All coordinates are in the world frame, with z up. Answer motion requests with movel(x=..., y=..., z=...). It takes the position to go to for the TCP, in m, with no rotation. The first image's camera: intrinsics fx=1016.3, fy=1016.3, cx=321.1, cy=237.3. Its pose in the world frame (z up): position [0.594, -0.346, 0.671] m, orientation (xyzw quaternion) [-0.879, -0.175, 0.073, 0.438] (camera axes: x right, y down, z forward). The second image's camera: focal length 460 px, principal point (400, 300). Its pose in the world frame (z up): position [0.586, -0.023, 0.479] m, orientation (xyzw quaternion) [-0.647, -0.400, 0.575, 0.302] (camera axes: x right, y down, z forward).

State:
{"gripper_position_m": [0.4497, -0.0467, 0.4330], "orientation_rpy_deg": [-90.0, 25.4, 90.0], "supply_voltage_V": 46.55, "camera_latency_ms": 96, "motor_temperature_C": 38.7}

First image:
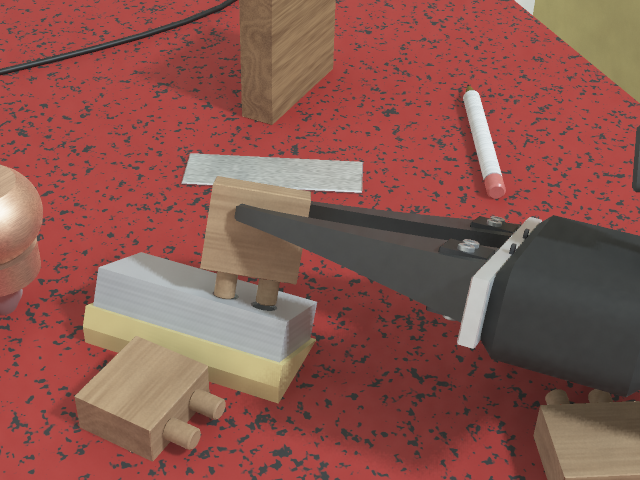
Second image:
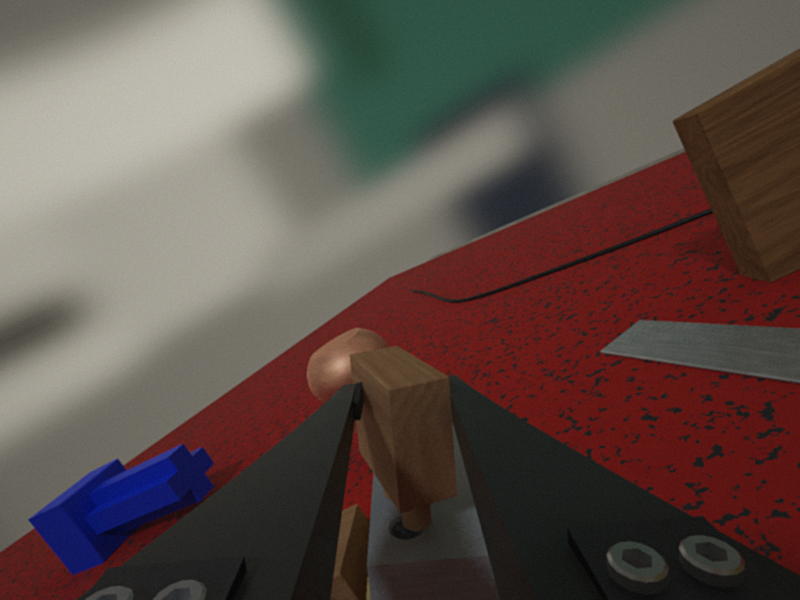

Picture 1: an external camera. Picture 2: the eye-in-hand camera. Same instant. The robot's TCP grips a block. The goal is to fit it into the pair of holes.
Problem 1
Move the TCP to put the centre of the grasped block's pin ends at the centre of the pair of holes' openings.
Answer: movel(x=0.4498, y=-0.0471, z=0.4329)
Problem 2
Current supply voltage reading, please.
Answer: 46.55 V
